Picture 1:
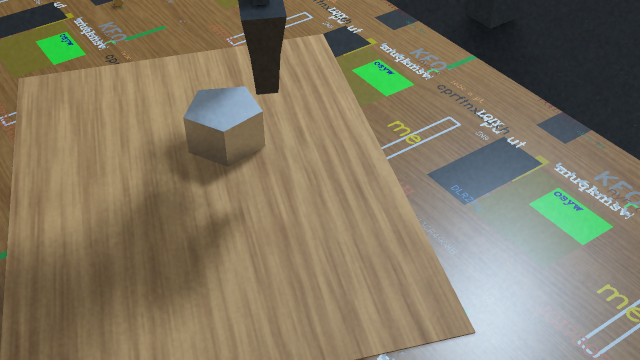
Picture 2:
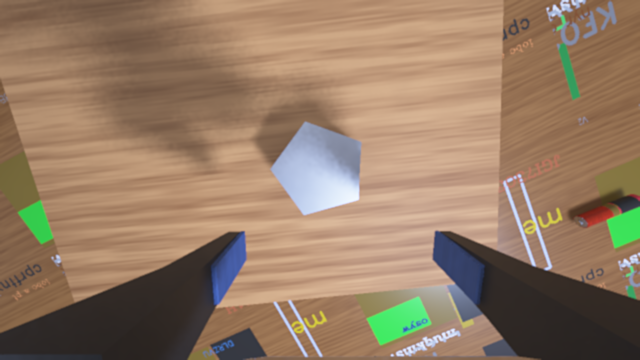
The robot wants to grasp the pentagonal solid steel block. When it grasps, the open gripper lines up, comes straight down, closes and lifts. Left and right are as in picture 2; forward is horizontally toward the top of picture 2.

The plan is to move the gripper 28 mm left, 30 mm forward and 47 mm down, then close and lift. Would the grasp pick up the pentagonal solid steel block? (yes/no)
yes

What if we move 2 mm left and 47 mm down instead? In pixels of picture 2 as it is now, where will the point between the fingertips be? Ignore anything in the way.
(330, 214)

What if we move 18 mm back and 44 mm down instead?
(333, 241)
